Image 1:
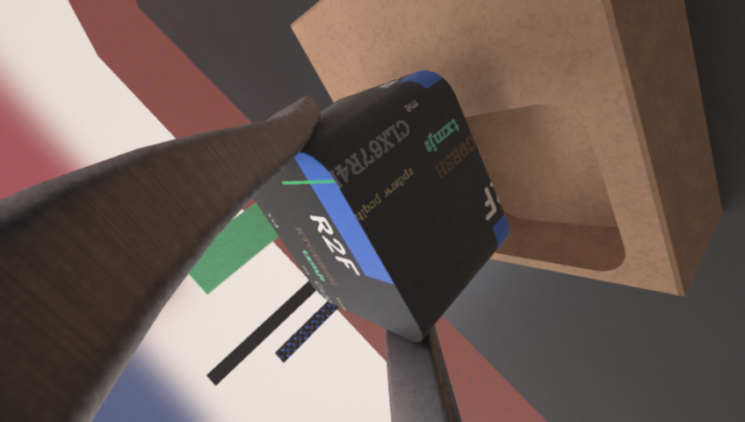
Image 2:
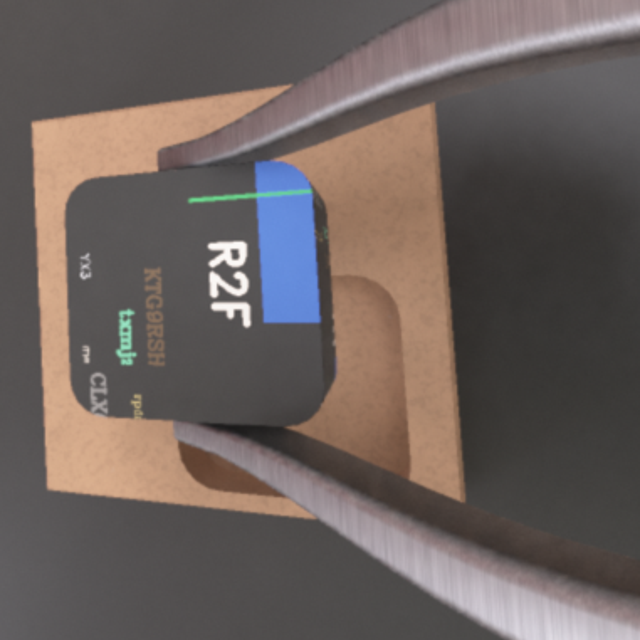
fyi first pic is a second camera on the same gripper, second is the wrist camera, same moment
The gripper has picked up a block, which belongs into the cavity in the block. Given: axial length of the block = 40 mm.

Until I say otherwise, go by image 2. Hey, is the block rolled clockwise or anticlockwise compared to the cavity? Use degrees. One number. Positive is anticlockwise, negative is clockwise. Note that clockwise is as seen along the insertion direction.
0
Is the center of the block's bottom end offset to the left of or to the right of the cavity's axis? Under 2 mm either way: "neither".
left
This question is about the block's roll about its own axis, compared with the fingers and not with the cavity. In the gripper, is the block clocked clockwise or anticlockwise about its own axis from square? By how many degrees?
0 deg
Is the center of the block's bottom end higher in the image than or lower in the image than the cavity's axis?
higher
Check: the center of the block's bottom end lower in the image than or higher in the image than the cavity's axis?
higher
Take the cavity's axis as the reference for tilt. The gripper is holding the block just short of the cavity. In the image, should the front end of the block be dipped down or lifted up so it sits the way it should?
up
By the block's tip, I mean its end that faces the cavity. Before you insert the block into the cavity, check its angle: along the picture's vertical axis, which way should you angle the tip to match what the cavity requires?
Up
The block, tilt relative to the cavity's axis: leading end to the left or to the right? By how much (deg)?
1 deg left
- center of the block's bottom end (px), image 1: (412, 167)
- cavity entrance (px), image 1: (512, 194)
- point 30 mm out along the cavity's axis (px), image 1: (463, 250)
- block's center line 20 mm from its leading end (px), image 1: (369, 203)
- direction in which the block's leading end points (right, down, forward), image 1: [0.67, -0.57, 0.47]
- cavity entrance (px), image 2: (282, 386)
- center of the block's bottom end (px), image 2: (220, 291)
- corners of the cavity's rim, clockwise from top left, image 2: (169, 280), (397, 273), (414, 510), (180, 487)
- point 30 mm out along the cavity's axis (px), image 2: (264, 405)
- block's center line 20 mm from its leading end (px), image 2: (203, 292)
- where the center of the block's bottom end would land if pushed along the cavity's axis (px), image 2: (239, 288)
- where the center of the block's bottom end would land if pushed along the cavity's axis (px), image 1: (458, 126)
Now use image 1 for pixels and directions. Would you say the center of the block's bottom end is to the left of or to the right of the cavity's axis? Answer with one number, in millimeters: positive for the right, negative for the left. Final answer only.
-29.3
